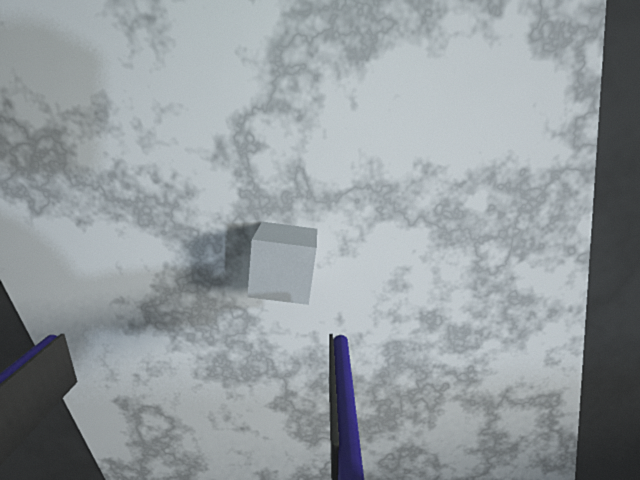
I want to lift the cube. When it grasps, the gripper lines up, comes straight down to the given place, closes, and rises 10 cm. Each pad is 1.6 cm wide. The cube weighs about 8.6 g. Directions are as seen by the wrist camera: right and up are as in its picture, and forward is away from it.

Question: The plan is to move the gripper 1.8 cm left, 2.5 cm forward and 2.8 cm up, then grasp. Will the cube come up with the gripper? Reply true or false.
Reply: false

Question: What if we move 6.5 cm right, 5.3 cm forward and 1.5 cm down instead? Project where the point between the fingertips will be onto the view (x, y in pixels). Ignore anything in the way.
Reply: (395, 351)

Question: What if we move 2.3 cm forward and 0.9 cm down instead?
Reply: (223, 361)

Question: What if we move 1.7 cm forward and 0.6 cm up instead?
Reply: (218, 320)

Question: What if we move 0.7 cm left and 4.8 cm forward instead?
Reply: (223, 319)

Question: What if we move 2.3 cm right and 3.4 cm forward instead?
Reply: (292, 329)
